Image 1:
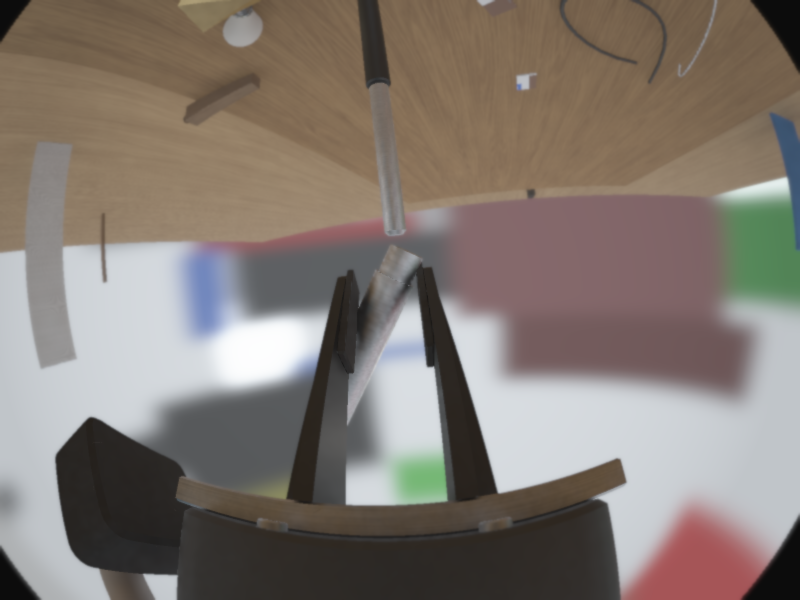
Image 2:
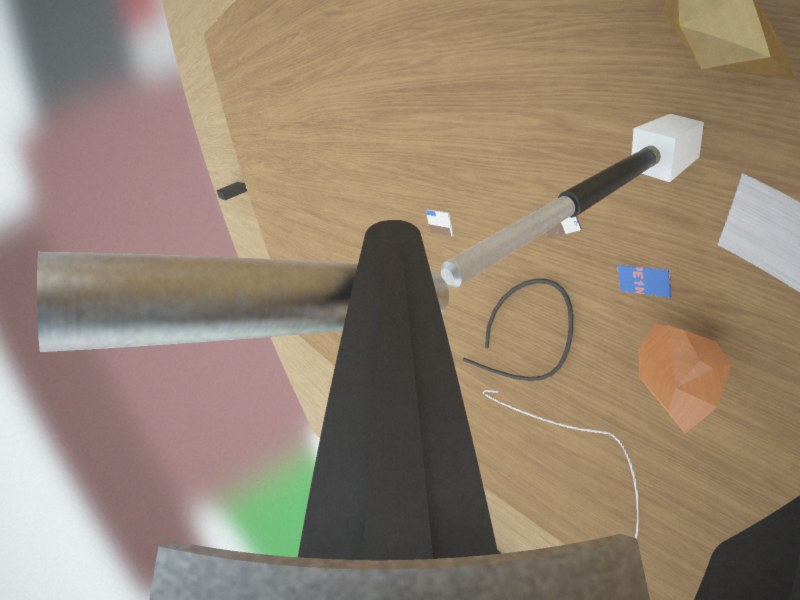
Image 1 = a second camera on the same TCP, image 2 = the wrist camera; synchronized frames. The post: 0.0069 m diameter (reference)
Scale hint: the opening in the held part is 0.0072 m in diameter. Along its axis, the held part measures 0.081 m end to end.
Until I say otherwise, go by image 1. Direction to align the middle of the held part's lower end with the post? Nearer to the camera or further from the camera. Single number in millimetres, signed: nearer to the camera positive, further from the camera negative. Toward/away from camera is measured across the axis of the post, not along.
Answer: -0.1
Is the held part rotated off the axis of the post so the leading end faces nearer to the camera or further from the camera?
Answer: Nearer
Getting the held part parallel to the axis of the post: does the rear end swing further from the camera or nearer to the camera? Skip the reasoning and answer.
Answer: Nearer
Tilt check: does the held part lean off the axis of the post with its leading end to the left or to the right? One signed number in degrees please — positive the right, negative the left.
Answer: 30.5
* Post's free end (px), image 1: (395, 234)
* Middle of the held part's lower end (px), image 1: (406, 250)
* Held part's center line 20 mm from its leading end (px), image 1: (380, 309)
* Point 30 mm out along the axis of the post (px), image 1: (405, 329)
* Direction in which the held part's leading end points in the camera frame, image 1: [0.41, -0.90, -0.13]
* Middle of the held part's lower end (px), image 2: (430, 295)
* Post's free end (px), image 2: (447, 276)
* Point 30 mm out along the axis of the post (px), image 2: (343, 338)
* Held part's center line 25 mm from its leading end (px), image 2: (351, 296)
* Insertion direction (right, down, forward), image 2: [0.77, -0.45, 0.46]
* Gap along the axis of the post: 5.3 mm
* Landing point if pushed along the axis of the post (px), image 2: (446, 285)
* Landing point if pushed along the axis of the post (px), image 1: (405, 233)
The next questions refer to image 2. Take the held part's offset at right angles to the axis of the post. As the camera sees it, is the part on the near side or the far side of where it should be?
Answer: the far side
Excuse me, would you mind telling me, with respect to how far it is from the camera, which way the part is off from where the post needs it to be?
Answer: Too far from the camera
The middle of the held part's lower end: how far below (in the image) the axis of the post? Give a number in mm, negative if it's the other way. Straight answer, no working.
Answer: 1.8
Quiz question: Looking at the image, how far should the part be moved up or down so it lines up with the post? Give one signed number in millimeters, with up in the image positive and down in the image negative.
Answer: +1.8 mm
